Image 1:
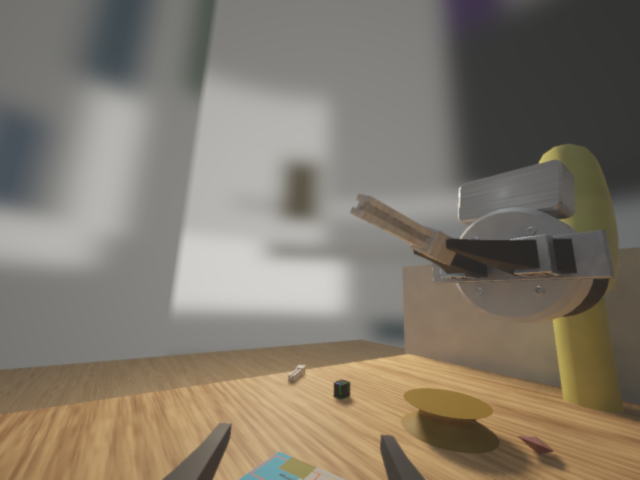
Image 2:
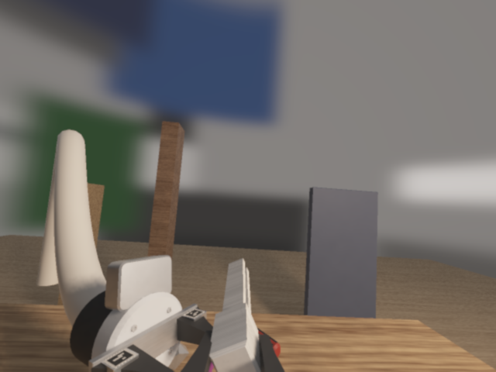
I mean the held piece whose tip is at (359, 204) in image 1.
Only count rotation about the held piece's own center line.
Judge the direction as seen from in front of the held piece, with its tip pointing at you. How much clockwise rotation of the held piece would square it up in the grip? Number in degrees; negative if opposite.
-26

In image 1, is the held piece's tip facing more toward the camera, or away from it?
Toward
